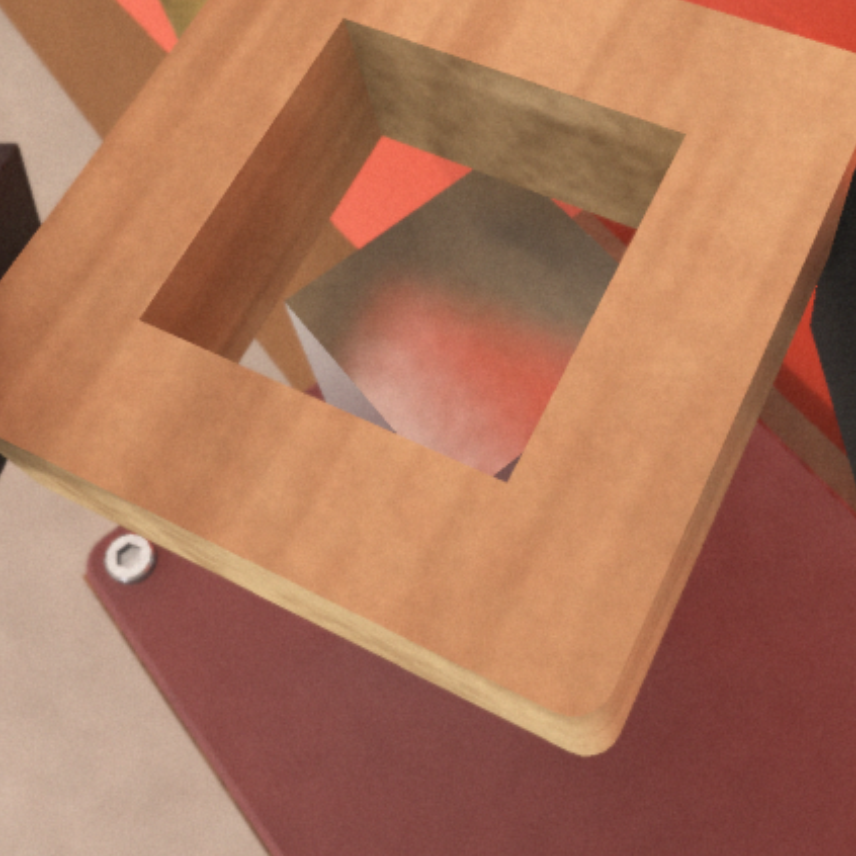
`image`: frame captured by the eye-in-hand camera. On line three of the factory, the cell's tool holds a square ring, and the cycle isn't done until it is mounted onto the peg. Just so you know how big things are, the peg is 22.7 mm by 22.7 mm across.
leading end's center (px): [449, 326]
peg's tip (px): [480, 313]
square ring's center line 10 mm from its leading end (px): [428, 261]
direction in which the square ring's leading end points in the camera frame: [0.10, 0.46, 0.88]
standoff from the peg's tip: 4 mm
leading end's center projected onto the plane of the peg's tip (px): [454, 352]

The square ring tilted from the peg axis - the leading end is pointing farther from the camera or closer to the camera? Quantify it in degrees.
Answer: farther, 1 degree

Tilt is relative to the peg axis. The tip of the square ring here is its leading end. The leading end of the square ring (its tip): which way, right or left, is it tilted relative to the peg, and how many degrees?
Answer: Right, 3°

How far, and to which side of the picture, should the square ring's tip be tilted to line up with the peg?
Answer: 3° to the left

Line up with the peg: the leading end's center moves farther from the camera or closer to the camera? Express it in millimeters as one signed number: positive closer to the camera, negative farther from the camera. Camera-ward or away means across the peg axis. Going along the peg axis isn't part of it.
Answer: -3

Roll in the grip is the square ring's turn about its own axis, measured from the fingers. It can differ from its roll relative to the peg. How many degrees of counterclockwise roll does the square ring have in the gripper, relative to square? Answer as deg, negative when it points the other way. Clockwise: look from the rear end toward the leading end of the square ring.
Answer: -26

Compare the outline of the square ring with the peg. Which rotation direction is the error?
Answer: Counterclockwise

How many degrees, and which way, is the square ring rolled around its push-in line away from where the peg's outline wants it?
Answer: 24° counterclockwise.
